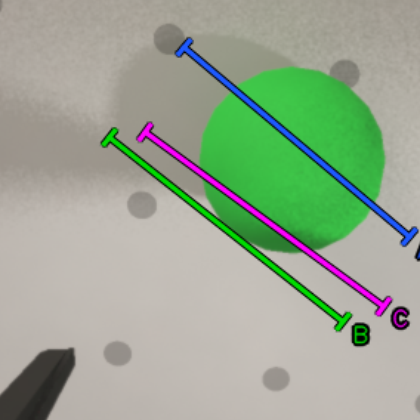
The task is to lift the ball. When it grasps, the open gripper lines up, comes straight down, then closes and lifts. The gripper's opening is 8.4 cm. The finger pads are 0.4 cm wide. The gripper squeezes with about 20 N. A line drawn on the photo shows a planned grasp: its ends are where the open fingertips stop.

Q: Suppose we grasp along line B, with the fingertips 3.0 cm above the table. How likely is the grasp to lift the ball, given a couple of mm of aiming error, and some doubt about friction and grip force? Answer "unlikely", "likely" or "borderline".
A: unlikely
